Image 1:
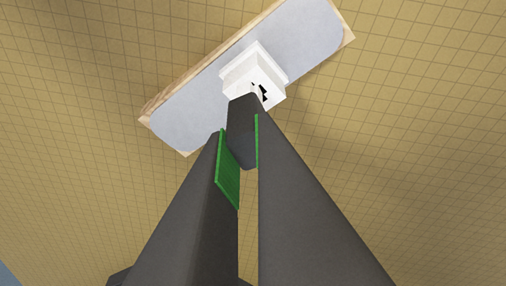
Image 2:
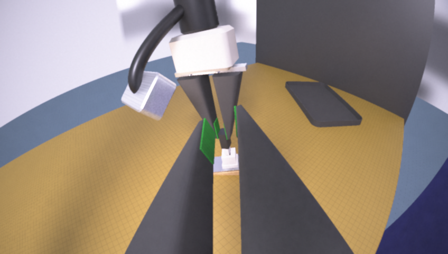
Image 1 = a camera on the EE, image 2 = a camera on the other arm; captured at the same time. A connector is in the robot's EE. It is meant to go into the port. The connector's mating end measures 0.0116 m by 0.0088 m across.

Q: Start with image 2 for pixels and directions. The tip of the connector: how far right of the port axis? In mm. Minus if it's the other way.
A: -0.6

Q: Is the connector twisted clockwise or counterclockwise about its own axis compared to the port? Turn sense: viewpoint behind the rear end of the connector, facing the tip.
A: Clockwise

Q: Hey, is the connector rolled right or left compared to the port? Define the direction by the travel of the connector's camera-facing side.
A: Left

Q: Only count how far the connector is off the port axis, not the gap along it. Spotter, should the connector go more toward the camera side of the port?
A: No

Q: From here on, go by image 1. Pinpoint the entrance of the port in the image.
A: [254, 94]

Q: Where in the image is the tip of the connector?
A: [248, 92]

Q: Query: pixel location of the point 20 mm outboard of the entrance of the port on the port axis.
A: [255, 118]

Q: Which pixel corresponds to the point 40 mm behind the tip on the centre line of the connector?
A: [249, 148]

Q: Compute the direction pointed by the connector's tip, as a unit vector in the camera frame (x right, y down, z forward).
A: [0.00, -0.62, 0.78]

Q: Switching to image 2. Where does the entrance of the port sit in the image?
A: [228, 152]

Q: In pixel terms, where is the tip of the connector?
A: [228, 152]

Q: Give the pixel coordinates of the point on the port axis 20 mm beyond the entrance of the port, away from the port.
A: [226, 143]

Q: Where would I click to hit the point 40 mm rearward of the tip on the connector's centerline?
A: [223, 132]

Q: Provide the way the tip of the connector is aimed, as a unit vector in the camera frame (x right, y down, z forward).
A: [0.17, 0.82, 0.55]

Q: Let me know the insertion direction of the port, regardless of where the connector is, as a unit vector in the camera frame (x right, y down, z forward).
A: [0.17, 0.82, 0.55]

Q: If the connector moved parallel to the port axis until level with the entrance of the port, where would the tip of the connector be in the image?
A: [228, 154]

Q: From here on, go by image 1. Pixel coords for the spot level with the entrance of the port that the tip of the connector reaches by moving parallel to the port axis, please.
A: [248, 88]

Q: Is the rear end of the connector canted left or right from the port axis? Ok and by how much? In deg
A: 0°
